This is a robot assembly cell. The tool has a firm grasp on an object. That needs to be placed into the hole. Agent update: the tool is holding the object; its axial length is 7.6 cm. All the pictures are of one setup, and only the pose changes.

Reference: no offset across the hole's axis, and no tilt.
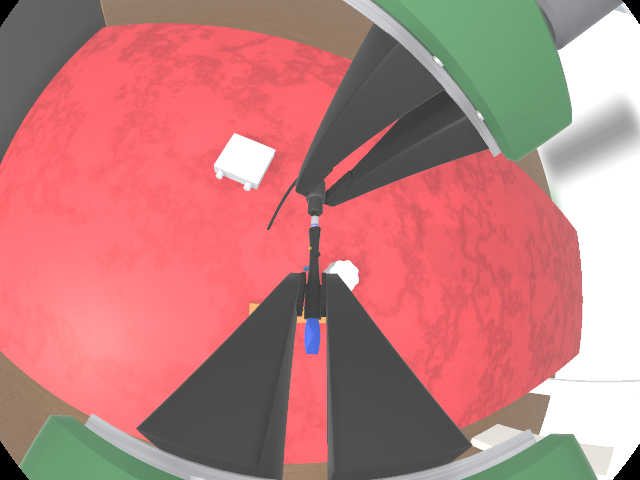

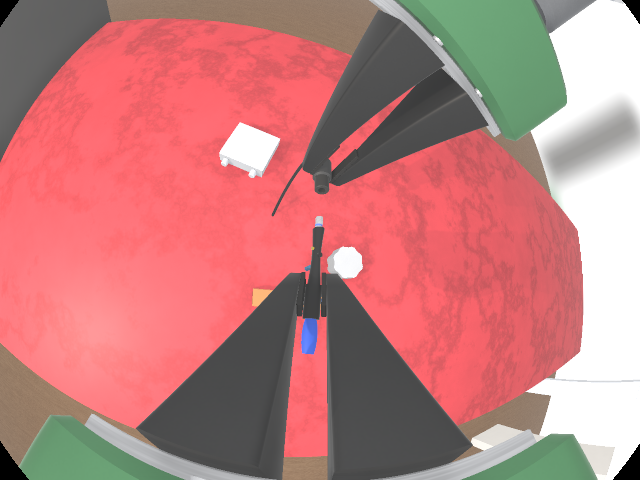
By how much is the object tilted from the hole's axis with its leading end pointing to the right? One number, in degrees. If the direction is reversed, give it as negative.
+3.2
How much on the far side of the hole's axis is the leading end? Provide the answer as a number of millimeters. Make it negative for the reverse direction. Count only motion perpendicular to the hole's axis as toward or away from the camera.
+5.2
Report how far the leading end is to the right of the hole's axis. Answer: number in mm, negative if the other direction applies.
-1.0
